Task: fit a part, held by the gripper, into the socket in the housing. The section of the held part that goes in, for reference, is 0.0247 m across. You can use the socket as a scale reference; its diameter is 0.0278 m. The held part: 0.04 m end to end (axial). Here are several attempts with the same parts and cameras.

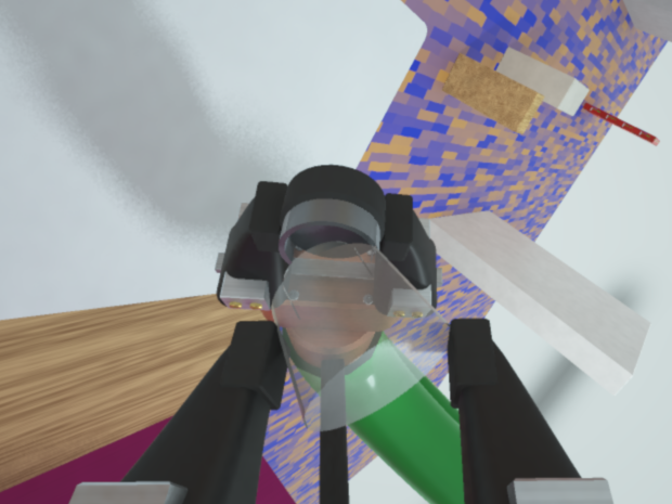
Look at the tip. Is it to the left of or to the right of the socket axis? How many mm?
left, 1.9 mm

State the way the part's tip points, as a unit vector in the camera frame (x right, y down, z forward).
[-0.53, -0.66, 0.53]

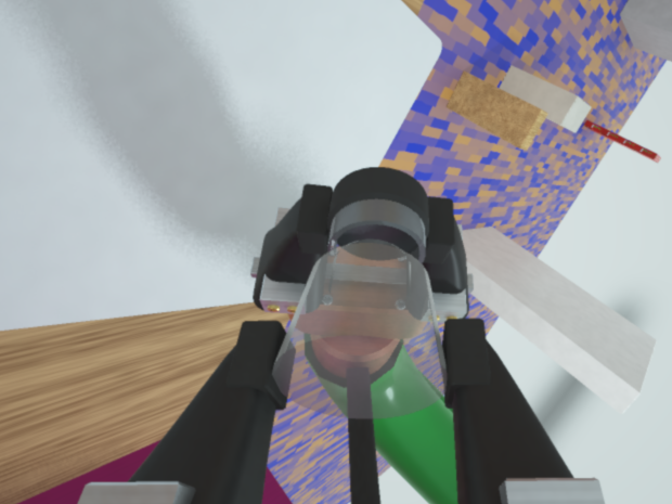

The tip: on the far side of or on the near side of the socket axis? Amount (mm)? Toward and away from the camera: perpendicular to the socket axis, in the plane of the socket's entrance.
far side, 1.5 mm

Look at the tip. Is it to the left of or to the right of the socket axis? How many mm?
left, 1.2 mm

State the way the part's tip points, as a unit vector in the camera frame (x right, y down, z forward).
[0.00, -0.69, 0.73]

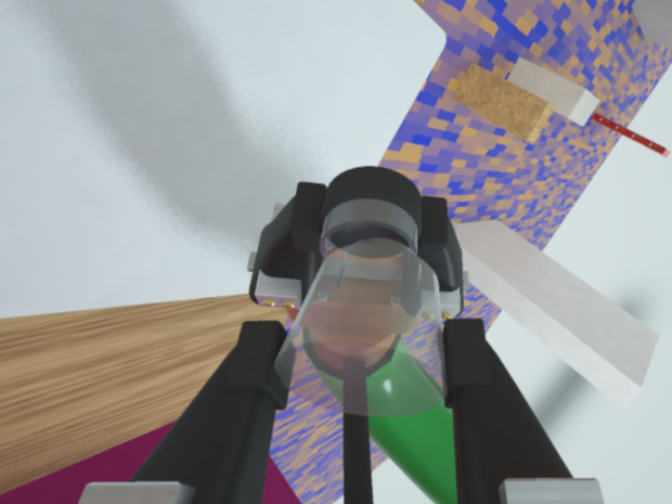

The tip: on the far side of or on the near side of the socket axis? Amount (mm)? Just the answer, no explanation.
near side, 1.0 mm

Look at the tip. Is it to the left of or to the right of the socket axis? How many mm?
right, 4.8 mm

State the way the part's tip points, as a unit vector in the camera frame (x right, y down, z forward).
[0.09, -0.72, 0.69]

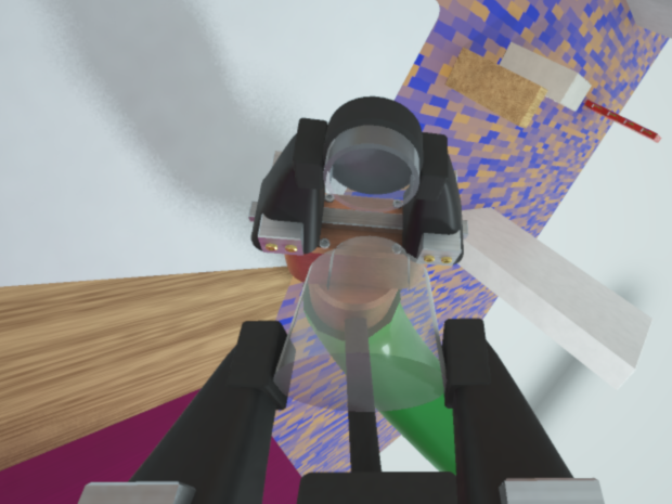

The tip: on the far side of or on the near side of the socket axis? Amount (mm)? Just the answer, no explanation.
far side, 10.7 mm

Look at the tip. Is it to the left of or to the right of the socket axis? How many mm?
right, 1.4 mm

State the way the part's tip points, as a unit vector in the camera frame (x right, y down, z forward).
[-0.01, -0.78, 0.63]

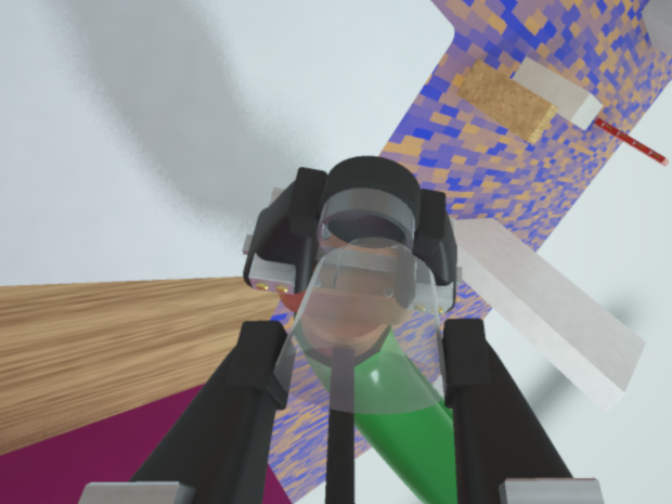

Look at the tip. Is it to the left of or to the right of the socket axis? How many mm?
right, 4.9 mm

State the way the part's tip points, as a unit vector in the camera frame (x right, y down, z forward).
[0.05, -0.75, 0.66]

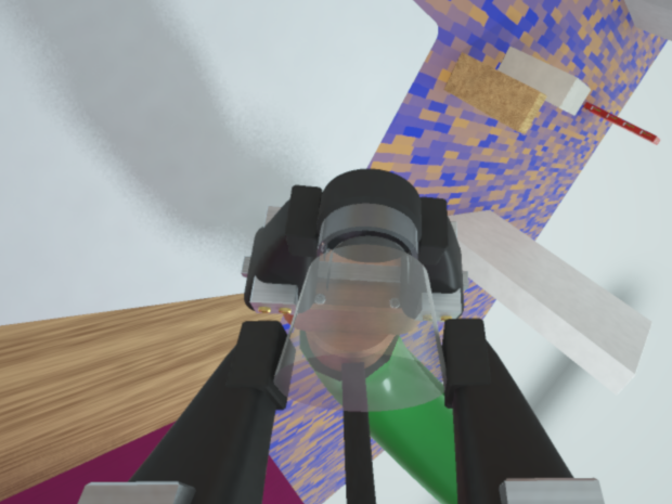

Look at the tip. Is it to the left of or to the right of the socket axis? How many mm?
right, 0.6 mm

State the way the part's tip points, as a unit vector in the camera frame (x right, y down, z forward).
[-0.02, -0.78, 0.63]

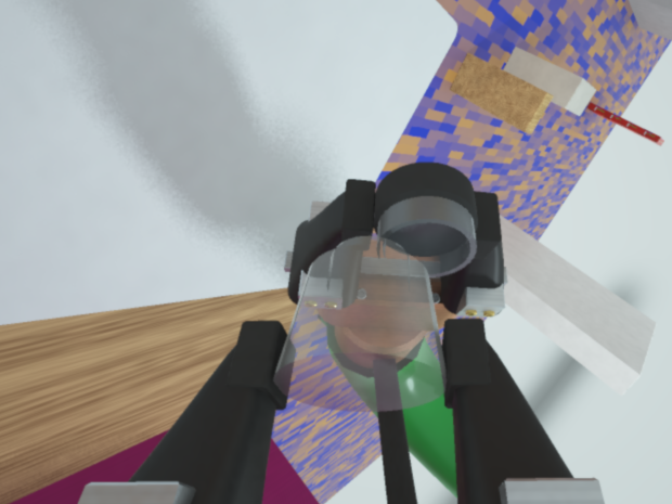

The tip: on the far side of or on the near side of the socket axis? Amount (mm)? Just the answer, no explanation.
far side, 1.6 mm

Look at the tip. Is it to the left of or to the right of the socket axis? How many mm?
left, 17.6 mm

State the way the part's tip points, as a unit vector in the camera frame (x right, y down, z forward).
[-0.01, -0.78, 0.63]

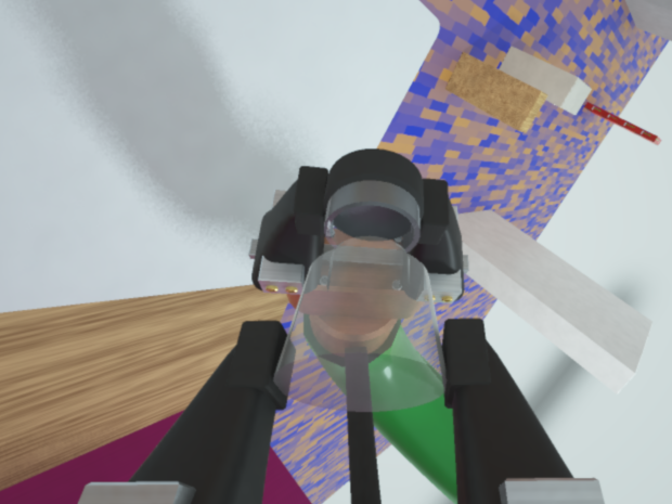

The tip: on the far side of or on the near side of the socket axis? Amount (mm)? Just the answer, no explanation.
0.0 mm

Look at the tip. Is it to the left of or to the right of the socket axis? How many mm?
0.0 mm

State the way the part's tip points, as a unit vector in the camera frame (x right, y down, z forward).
[-0.01, -0.78, 0.63]
